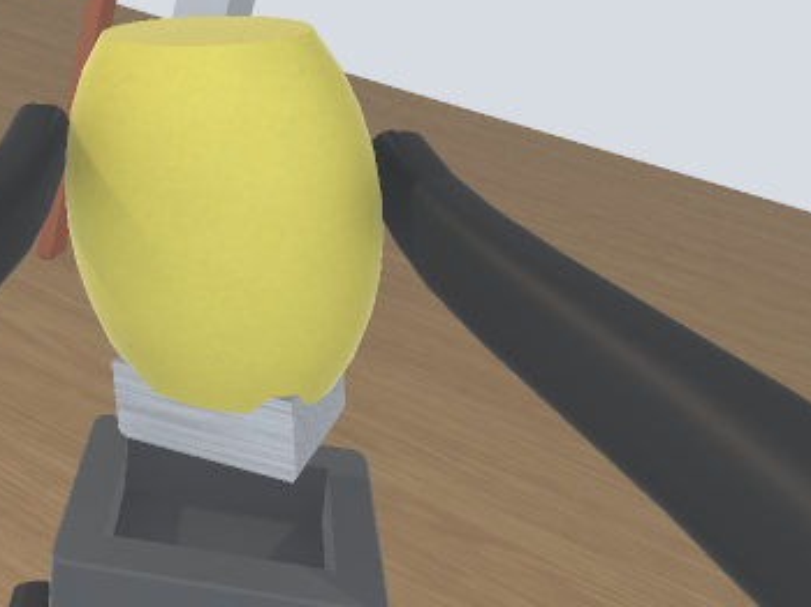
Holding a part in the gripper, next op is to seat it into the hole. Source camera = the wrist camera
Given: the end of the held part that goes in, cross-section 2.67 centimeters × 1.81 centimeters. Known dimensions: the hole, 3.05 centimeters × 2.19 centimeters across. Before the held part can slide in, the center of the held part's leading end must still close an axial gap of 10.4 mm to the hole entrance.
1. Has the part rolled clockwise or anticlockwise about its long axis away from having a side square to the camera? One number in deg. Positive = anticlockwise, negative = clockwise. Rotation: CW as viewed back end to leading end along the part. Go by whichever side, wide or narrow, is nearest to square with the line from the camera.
-28
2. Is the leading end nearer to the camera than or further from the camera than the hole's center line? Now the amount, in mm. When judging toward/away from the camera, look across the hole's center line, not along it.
further, 2 mm
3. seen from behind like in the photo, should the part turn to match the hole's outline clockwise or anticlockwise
anticlockwise
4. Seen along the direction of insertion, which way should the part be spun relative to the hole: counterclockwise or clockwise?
It should be spun counterclockwise.
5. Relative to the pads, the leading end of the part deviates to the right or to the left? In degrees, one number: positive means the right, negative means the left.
+9
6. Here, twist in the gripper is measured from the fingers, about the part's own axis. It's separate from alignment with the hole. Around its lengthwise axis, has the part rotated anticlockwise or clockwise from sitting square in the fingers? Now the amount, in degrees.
clockwise, 29 degrees
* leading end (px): (232, 425)
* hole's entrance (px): (222, 499)
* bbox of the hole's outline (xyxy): [104, 439, 336, 570]
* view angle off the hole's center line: 54 degrees
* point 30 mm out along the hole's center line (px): (241, 303)
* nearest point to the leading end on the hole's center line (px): (229, 433)
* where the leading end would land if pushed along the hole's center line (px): (226, 490)
